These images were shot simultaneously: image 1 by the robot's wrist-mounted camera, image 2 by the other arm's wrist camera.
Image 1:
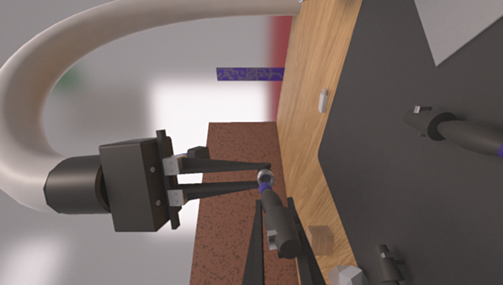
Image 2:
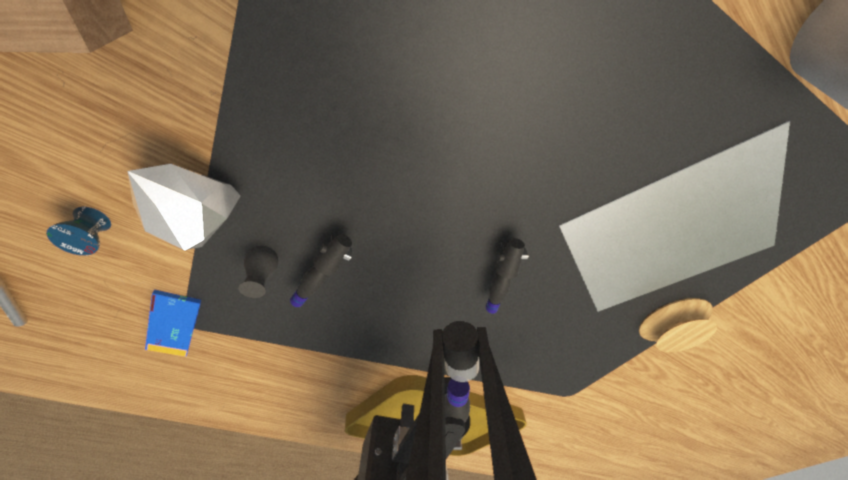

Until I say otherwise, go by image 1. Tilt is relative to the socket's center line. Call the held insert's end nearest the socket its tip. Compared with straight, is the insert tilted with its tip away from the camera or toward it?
It's tilted with its tip toward the camera.
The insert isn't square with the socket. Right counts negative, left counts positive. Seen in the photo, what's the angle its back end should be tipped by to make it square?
5.2°
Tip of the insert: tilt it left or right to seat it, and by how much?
Right by 5.2°
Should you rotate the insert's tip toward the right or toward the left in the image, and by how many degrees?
Toward the right, 5.2°
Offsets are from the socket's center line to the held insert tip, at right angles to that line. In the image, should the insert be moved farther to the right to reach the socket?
Yes
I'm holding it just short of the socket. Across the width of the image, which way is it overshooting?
To the left.
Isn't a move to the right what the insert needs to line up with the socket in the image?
Yes
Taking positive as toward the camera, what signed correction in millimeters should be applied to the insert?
+1.9 mm
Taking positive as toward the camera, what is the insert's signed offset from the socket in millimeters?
-1.9 mm
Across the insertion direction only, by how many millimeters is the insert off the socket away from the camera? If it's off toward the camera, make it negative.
+1.9 mm
